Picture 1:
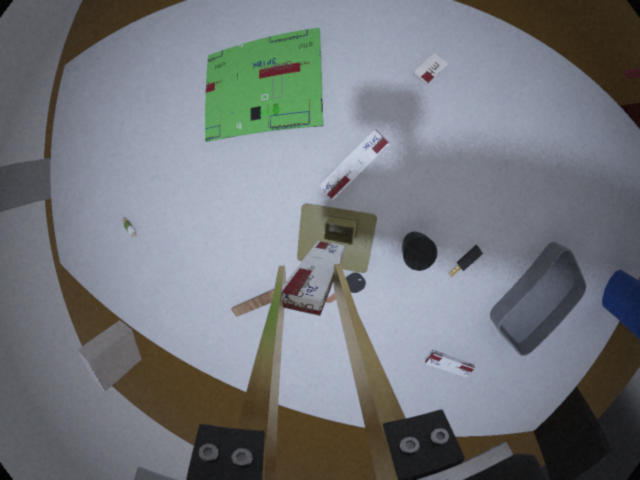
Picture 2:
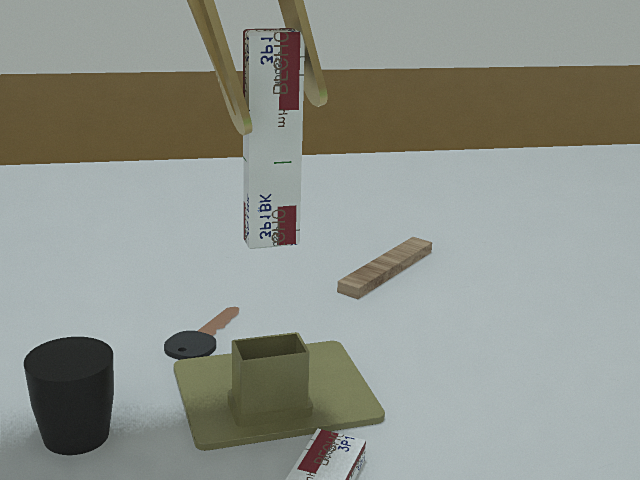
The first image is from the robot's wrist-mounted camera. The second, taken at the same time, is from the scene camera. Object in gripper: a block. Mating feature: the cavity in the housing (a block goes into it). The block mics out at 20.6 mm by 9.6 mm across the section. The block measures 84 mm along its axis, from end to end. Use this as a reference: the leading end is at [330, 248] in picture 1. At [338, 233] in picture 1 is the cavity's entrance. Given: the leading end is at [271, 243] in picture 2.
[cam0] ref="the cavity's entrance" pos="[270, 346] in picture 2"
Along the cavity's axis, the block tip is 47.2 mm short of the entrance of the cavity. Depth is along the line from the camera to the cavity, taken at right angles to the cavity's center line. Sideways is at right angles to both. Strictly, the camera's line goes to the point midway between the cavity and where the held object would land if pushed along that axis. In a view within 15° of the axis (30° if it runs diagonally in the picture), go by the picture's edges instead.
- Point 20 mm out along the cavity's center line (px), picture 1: [335, 239]
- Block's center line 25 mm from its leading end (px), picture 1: [324, 260]
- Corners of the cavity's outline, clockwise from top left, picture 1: [326, 223], [353, 227], [351, 243], [324, 239]
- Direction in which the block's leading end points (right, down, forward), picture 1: [0.21, -0.27, 0.94]
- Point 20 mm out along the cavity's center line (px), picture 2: [270, 304]
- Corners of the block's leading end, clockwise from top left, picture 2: [246, 241], [291, 237], [296, 244], [250, 249]
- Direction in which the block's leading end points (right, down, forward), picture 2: [-0.03, 0.92, 0.40]
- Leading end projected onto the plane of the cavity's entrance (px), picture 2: [270, 346]
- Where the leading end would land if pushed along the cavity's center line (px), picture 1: [338, 233]

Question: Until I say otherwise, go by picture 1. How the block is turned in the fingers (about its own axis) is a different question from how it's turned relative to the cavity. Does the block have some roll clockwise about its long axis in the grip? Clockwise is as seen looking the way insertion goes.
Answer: Yes
